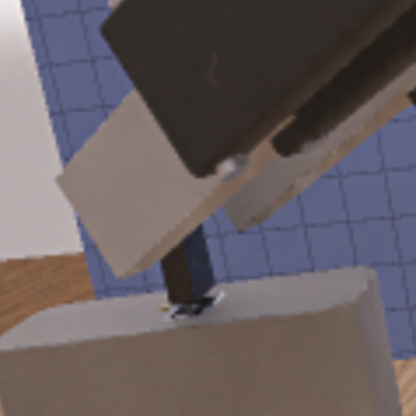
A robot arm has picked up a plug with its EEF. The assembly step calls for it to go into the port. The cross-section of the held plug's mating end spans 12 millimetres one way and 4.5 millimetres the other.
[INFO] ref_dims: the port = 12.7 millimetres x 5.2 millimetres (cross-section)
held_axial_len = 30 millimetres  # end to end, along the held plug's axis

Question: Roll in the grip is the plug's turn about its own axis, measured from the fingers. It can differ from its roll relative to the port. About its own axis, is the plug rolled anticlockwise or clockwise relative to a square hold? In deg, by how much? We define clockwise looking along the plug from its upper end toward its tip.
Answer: Anticlockwise, 29.7 deg
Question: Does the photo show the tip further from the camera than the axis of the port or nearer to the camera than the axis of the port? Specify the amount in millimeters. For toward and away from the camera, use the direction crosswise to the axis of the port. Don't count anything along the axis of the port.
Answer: Unclear from this view: probably between 4 mm nearer and 8 mm further. I'd look again from closer, or from another side.
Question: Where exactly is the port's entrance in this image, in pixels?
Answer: [194, 306]
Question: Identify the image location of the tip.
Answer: [193, 295]
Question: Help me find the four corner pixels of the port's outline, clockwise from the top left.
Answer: [167, 318], [190, 298], [220, 294], [199, 314]
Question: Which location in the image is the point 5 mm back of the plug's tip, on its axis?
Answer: [187, 266]
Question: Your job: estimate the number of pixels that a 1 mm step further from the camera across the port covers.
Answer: 1.3
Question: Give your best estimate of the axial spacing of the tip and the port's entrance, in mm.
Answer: 2 mm
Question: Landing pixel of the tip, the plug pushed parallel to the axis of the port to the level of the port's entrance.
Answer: [196, 306]
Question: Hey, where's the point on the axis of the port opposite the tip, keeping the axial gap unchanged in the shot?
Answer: [192, 295]
